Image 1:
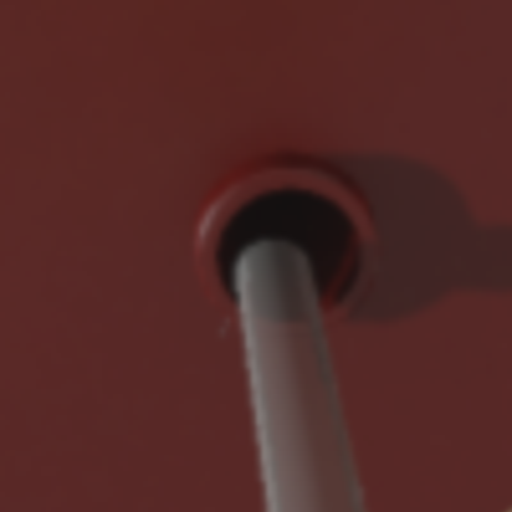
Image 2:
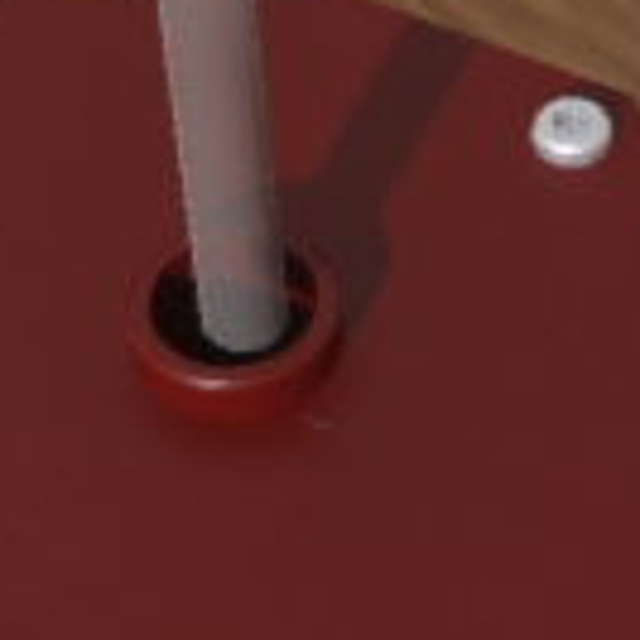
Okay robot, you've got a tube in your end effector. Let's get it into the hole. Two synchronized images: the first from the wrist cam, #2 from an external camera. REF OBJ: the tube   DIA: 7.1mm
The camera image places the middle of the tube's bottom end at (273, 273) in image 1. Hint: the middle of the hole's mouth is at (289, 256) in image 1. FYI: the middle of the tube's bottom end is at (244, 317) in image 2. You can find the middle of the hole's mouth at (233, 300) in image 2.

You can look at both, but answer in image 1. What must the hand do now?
It's lined up and straight, so push it straight in.
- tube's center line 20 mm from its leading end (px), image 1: (290, 363)
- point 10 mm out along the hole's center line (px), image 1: (297, 298)
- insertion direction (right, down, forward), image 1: [-0.14, -0.43, 0.89]
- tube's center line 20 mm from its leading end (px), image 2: (224, 149)
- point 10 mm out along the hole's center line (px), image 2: (223, 219)
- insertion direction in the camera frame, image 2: [0.05, 0.72, 0.69]
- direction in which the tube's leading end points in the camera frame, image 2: [0.05, 0.72, 0.69]
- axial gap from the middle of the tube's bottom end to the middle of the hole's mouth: 0 mm
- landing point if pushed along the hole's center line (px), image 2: (245, 319)
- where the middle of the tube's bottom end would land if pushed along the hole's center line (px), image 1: (273, 273)
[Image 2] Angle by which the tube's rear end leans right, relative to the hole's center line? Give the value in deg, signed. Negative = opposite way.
0
